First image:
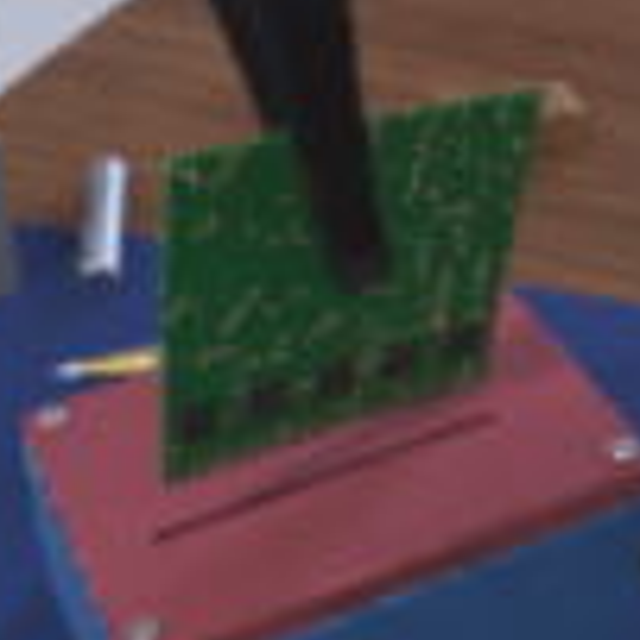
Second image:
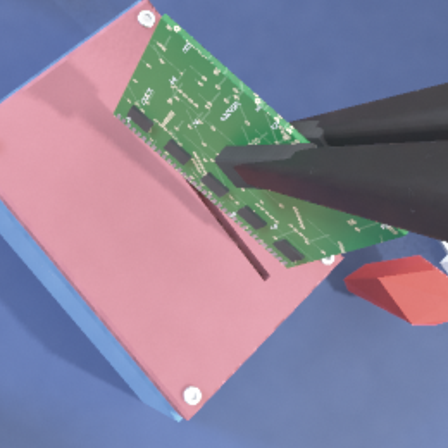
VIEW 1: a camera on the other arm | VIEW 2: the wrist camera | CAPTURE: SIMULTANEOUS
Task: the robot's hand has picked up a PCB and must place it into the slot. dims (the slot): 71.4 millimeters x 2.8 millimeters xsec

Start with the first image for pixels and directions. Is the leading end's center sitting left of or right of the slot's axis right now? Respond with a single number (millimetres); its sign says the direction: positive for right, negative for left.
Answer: +1.2
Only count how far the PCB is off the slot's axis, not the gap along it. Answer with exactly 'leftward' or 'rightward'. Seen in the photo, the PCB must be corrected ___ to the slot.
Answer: leftward
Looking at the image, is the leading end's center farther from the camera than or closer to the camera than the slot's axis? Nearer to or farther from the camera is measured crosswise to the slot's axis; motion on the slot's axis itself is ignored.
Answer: Farther
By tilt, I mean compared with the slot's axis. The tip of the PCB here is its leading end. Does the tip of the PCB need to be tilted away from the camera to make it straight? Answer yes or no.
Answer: yes
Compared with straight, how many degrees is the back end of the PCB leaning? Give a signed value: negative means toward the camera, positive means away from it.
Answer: +3°
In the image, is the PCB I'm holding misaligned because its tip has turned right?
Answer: No
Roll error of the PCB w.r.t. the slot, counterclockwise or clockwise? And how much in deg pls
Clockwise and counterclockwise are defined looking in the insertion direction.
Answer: 8° counterclockwise
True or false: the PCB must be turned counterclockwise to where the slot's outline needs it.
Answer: False
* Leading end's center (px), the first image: (330, 432)
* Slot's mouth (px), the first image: (328, 474)
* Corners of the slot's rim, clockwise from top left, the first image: (152, 534), (489, 411), (496, 420), (157, 544)
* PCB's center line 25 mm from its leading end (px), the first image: (342, 325)
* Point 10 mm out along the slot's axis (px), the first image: (324, 437)
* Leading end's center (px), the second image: (201, 189)
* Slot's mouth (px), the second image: (200, 192)
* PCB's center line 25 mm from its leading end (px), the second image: (226, 170)
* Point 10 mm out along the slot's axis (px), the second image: (212, 190)
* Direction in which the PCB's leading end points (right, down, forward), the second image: [-0.26, 0.26, 0.93]
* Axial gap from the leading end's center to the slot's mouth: 8.6 mm
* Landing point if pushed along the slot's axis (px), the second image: (191, 191)
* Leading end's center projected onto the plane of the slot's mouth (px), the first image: (333, 463)
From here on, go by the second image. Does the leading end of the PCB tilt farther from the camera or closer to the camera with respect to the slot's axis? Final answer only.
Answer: Farther
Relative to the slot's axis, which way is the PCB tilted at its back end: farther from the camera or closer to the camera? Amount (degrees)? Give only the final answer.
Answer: 5° closer
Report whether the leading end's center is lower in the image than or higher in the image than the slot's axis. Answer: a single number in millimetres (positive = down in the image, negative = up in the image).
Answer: -0.7
